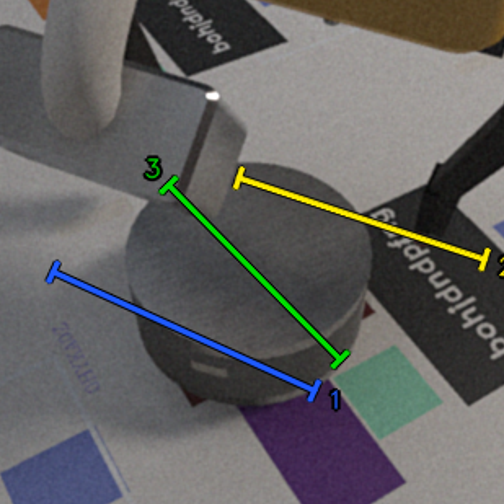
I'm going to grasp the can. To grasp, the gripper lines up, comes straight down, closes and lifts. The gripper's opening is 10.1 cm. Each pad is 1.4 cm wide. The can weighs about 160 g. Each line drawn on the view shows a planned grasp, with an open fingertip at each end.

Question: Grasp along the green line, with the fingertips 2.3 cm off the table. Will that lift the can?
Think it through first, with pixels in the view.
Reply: Open fingertips: [168, 185] and [340, 359]
Way in: clear.
The fingers overlap it by 1.2 cm from their tips.
Width at the pads: 8.4 cm
Once gripped, the pads press on it head-on.
Weight: about 160 g
Center of mass: [249, 278], 0.1 cm horizontally from the middle of where it's gripped
The pads can hold that.
Answer: Yes.
